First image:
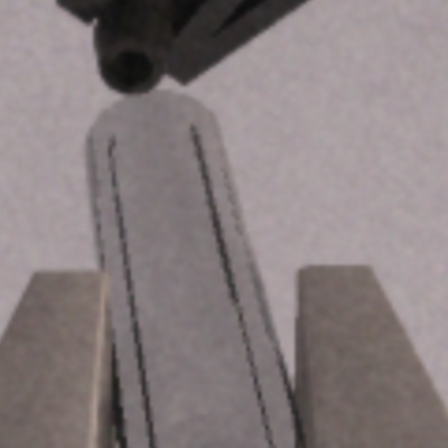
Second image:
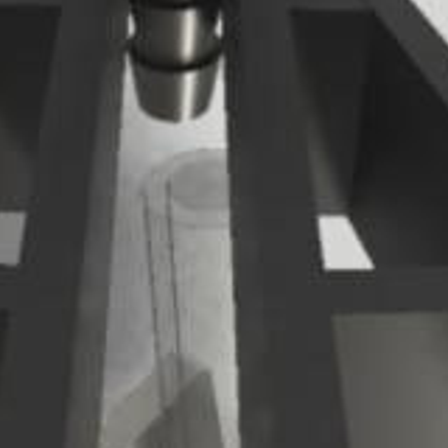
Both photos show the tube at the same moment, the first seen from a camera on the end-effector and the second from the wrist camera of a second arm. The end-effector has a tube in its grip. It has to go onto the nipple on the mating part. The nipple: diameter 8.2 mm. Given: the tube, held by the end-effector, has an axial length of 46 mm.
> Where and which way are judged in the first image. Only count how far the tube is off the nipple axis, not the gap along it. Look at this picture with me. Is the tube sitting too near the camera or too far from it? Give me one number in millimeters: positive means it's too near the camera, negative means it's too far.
-2.6 mm
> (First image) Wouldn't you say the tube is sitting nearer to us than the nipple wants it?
No
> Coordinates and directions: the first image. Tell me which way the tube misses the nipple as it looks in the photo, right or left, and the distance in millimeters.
Right, 2.5 millimeters
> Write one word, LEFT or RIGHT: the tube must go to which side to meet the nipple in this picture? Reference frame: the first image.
LEFT
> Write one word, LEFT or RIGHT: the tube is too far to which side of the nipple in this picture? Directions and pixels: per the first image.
RIGHT
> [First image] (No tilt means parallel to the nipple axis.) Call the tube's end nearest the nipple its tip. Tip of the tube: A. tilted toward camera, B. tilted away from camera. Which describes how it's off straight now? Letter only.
B
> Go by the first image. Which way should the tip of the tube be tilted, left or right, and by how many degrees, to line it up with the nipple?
Right, 6 degrees
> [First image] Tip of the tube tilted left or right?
Left
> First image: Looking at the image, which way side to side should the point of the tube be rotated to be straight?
Right
